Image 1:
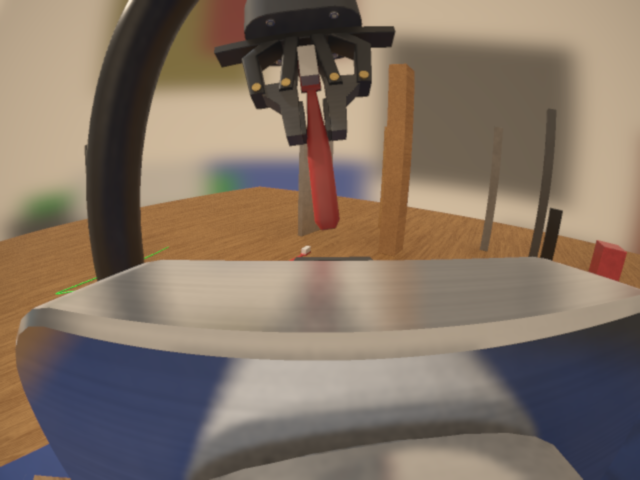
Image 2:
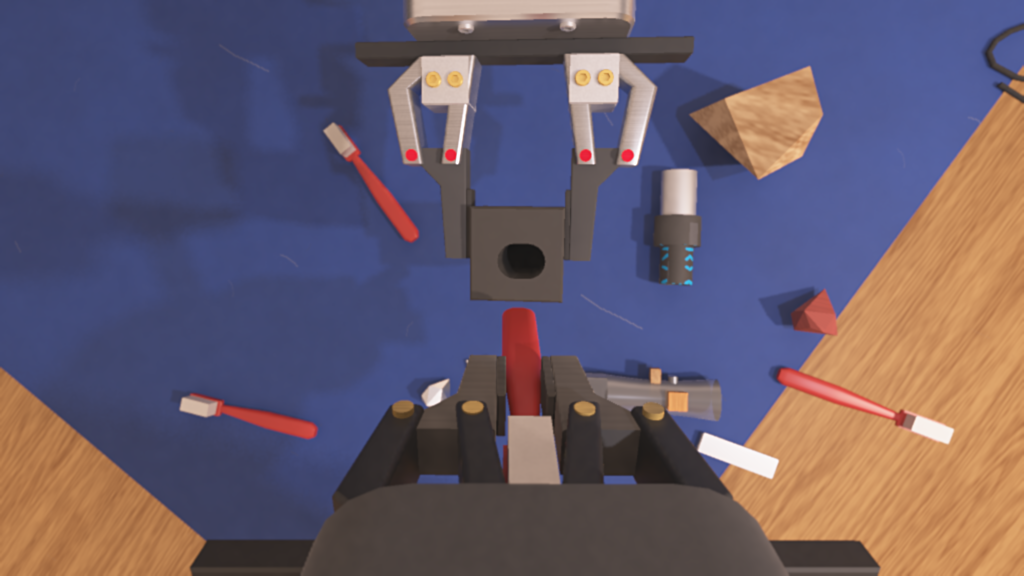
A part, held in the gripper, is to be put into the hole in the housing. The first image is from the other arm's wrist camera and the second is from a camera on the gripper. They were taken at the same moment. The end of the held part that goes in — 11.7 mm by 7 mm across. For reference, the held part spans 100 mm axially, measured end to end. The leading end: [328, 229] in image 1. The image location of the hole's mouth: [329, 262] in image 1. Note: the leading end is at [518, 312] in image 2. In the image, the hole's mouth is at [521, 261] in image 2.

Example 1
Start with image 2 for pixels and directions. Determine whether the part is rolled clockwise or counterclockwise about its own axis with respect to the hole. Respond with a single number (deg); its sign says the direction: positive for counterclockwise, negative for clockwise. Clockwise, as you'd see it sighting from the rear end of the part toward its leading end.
-1
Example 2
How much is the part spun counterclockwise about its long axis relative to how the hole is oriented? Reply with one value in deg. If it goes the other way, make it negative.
-1
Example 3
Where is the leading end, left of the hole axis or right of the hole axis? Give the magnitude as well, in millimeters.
left, 0.1 mm
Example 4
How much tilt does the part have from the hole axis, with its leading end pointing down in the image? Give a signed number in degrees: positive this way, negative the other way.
-12
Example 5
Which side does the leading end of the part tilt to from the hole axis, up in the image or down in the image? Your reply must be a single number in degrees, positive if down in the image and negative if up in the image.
-12
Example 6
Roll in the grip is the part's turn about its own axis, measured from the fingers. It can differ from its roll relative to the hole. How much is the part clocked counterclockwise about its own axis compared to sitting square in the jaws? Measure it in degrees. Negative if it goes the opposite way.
0
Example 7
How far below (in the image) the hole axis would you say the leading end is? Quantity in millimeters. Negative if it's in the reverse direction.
17.0
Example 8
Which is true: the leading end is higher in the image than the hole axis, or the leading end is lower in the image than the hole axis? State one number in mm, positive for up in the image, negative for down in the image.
-17.0
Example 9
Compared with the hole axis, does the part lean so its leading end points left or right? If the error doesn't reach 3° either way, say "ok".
left
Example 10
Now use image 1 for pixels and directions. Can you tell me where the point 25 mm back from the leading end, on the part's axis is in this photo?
[322, 177]
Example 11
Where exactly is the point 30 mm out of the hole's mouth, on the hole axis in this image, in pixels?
[329, 189]
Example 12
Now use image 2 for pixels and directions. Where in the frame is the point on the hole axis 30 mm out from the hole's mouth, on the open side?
[514, 271]
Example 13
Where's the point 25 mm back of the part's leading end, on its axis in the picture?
[520, 345]
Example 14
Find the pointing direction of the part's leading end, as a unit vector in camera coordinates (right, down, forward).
[-0.02, -0.37, 0.93]
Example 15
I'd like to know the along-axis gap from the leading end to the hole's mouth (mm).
12.5 mm
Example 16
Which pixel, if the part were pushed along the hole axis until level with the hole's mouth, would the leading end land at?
[521, 305]
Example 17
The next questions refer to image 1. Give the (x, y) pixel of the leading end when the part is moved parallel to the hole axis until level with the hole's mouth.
[328, 256]
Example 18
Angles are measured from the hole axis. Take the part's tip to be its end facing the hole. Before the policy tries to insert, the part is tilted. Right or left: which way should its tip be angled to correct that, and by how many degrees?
Left, 7 degrees
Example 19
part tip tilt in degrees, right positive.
7
